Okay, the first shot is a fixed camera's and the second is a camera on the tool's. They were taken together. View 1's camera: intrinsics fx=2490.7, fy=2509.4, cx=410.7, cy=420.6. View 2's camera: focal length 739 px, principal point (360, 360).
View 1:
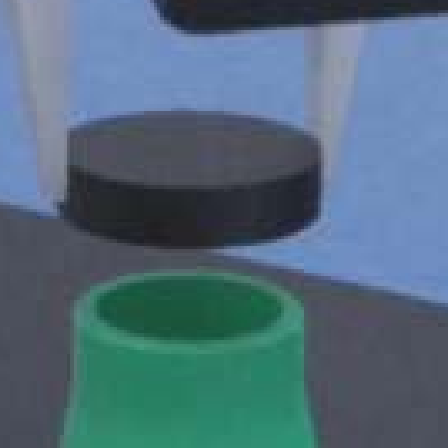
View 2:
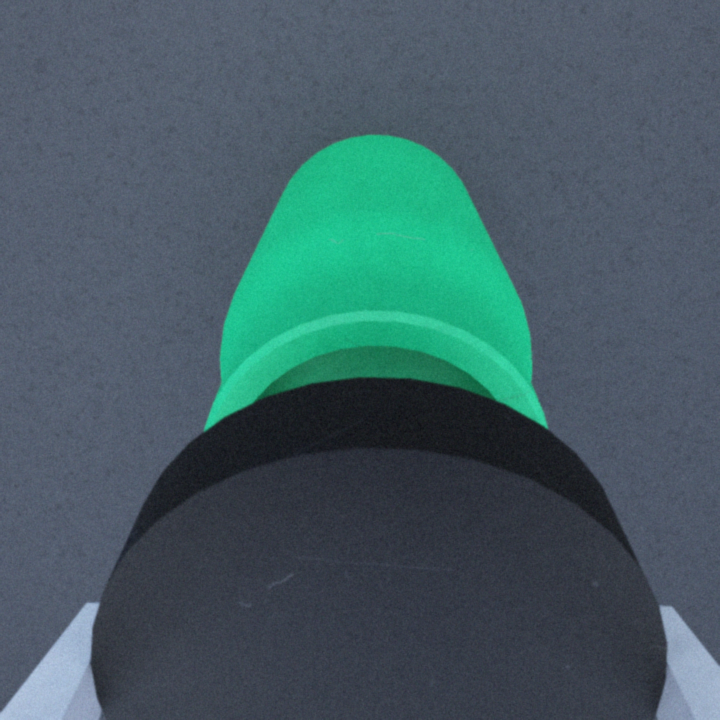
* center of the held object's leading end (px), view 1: (189, 207)
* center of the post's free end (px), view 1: (189, 307)
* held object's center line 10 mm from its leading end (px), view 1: (189, 159)
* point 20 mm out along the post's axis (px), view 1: (190, 214)
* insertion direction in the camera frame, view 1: [-0.04, 0.92, 0.38]
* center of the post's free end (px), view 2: (375, 476)
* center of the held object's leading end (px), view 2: (376, 593)
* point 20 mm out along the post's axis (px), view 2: (376, 580)
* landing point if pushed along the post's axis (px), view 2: (375, 480)
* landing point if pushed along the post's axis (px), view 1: (188, 306)
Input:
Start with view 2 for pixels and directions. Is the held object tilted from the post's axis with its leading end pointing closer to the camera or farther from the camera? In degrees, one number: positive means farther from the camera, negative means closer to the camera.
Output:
0
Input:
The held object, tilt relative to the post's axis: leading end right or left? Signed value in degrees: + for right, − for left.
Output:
0
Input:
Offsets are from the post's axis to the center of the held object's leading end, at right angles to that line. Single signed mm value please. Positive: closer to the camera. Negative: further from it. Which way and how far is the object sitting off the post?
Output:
-0.6
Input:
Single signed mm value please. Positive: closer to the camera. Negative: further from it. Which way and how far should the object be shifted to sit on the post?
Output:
0.6
